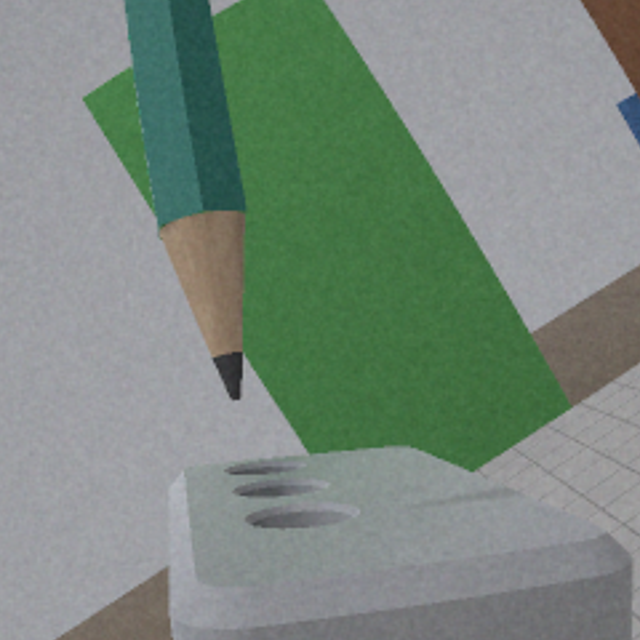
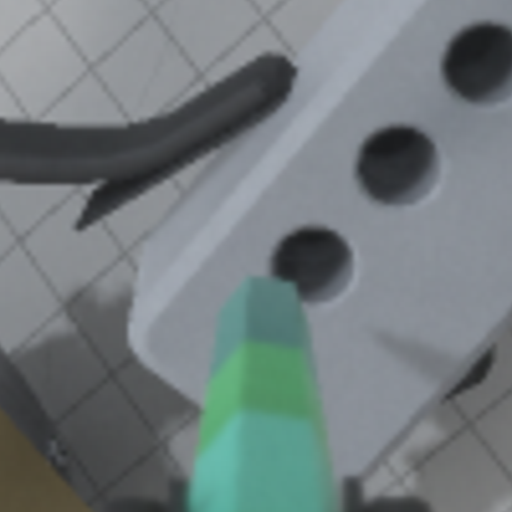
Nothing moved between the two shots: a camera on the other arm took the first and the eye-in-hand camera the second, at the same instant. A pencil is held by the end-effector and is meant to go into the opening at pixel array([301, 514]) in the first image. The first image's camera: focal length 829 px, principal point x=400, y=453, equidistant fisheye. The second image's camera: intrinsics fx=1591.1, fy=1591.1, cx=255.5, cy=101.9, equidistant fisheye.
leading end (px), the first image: x=236, y=399
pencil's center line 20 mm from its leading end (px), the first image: x=193, y=178
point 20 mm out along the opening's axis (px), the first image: x=286, y=294
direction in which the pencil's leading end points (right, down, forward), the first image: [0.21, 0.98, 0.05]
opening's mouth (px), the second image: x=314, y=267
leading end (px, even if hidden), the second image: x=264, y=291
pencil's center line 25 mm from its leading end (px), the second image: x=264, y=335
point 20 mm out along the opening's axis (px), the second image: x=323, y=329
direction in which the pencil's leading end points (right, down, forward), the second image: [0.00, -0.04, 1.00]
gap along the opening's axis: 11.1 mm
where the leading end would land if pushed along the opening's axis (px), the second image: x=262, y=258
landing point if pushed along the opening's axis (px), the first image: x=247, y=527

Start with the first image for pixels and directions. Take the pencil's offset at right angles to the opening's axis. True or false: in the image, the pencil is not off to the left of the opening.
False

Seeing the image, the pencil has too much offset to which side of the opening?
The left

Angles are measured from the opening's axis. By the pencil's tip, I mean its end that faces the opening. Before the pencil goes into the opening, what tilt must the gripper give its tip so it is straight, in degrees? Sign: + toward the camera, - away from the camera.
-7°

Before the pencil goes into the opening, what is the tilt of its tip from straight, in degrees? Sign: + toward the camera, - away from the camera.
+7°

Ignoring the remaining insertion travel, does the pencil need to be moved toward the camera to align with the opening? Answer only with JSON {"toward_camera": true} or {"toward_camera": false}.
{"toward_camera": false}

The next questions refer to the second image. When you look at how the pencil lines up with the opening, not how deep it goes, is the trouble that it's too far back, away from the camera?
No

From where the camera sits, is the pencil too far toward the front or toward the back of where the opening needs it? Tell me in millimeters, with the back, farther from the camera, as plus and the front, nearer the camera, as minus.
-1.7 mm
